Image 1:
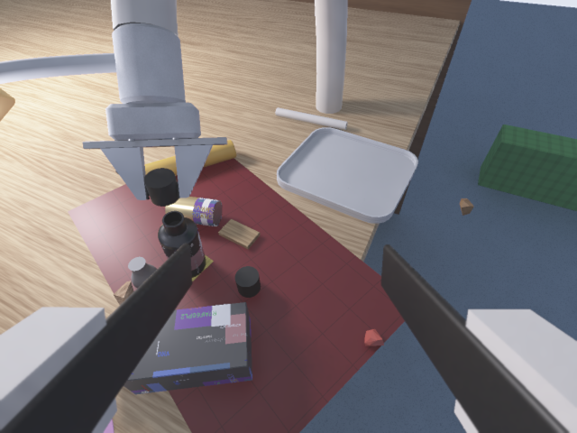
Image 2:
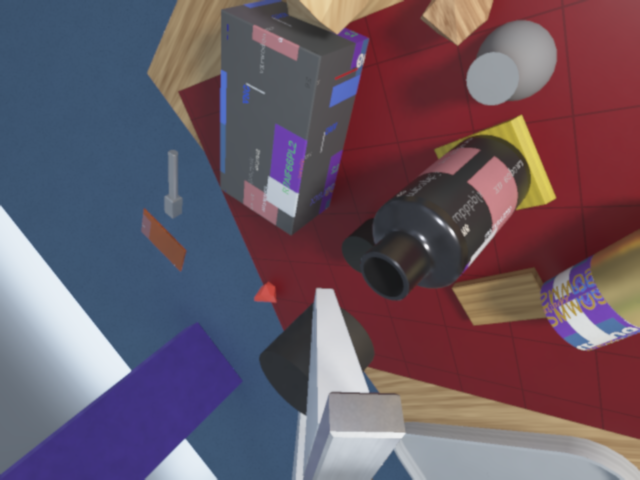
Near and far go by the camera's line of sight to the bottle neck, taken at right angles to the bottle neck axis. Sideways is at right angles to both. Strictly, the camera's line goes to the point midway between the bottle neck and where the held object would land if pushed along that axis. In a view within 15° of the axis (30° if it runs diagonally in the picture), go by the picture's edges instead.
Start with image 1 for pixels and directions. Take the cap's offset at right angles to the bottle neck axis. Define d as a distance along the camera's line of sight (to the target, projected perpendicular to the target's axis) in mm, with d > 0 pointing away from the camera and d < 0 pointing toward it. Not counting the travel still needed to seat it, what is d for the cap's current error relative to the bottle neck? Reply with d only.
3.2
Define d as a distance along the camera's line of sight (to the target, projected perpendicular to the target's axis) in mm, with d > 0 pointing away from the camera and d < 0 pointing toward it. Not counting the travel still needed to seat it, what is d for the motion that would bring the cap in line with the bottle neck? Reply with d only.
-3.2
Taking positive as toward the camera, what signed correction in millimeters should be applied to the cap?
+3.2 mm
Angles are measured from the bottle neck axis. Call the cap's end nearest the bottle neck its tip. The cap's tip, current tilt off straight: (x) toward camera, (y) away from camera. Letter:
x
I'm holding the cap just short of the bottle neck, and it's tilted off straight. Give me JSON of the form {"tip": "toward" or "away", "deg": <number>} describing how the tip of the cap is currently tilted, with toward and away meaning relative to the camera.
{"tip": "toward", "deg": 2}
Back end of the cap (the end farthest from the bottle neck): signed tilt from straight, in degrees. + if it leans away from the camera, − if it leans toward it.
2°
